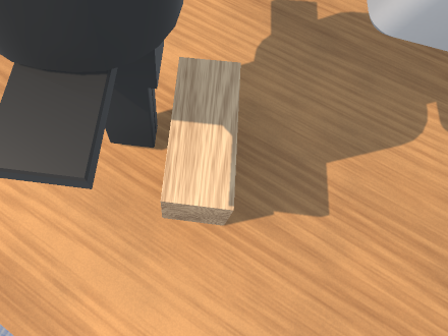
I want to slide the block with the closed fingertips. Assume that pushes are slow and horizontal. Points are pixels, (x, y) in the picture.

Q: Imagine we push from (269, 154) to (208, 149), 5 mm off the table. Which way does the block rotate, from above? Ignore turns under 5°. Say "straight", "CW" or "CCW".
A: straight
